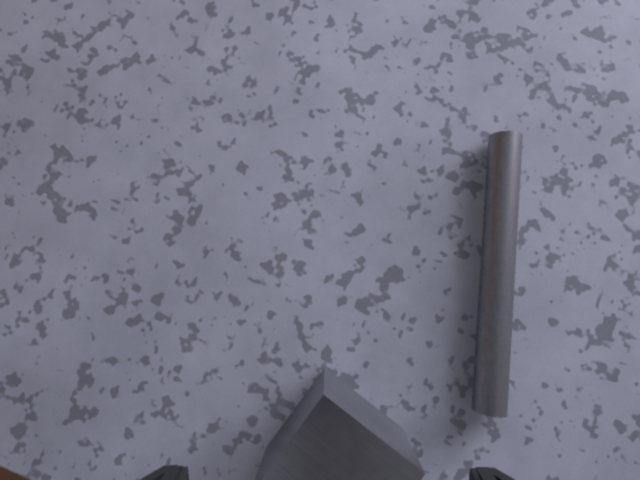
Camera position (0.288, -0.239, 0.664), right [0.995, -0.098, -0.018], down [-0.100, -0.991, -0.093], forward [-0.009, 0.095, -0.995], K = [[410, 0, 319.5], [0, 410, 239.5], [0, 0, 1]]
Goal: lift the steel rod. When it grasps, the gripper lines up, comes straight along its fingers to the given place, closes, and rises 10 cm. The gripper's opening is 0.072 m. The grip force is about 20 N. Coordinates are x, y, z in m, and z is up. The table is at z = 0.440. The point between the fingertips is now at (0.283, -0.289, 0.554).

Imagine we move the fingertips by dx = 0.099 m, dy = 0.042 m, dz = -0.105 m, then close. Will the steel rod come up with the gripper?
Yes.

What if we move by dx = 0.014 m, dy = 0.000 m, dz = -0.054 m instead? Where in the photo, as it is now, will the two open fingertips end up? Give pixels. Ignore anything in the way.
(270, 404) and (456, 405)

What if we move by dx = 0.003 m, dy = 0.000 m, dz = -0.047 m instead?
(240, 412) and (433, 413)

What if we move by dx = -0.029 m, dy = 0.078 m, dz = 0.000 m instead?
(65, 189) and (324, 187)

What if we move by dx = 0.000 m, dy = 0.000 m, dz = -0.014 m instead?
(205, 451) and (452, 452)

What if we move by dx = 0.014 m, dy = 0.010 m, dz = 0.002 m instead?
(239, 432) and (522, 434)

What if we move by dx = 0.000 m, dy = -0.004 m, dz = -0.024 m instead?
(215, 450) and (443, 451)

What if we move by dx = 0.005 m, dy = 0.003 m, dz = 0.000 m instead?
(205, 458) and (484, 460)
